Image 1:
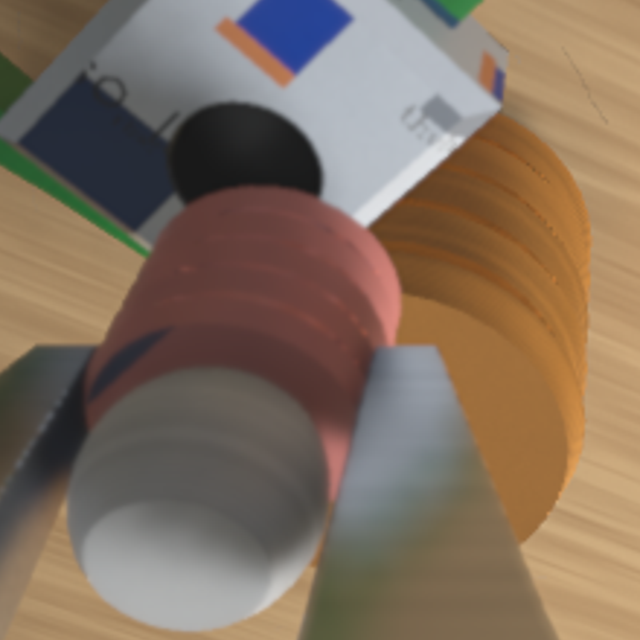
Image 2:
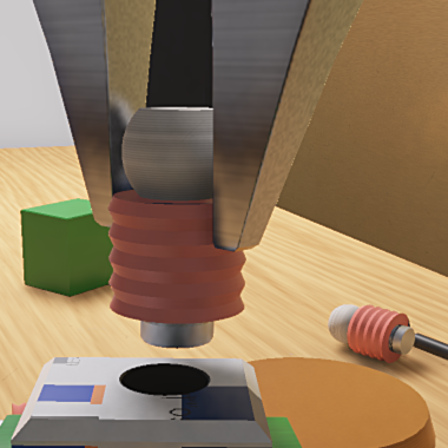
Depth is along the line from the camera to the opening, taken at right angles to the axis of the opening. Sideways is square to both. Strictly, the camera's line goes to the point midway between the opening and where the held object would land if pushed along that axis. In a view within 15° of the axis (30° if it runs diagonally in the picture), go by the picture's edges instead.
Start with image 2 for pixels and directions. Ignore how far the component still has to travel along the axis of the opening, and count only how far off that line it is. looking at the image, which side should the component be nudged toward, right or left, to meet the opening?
left
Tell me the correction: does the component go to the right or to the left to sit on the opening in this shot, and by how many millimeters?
To the left, 1.9 millimeters
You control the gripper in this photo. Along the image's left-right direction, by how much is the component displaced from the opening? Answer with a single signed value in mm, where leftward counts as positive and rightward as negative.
-1.9 mm
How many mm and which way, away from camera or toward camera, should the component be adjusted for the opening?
7.9 mm toward the camera.
